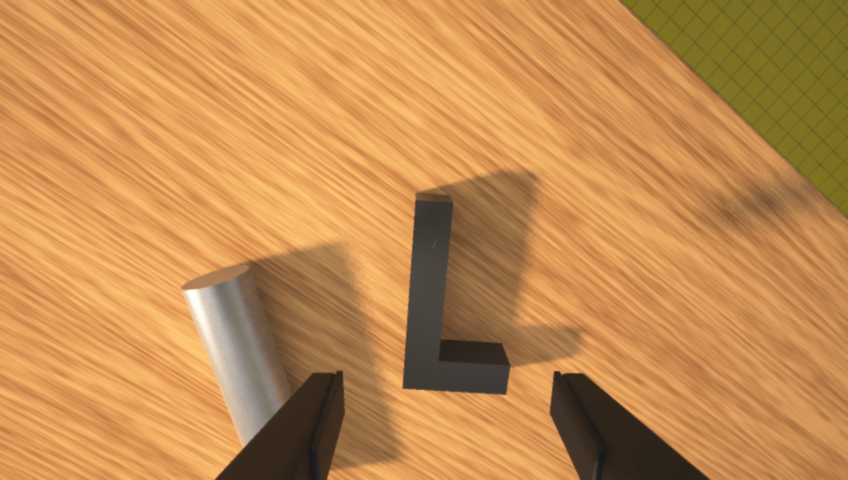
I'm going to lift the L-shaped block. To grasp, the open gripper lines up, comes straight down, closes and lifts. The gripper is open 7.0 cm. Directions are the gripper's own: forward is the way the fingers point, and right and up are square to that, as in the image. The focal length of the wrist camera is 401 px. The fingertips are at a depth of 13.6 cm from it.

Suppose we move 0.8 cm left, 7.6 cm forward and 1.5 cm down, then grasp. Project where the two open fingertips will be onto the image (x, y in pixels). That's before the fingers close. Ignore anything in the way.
(355, 327) and (487, 328)

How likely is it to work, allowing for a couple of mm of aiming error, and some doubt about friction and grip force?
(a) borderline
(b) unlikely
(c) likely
c

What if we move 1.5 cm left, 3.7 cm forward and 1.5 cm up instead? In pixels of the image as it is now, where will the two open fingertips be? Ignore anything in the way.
(323, 305) and (490, 305)

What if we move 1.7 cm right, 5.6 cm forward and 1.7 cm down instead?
(402, 350) and (547, 351)

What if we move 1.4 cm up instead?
(342, 353) and (555, 354)

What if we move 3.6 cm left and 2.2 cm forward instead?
(261, 355) and (440, 356)
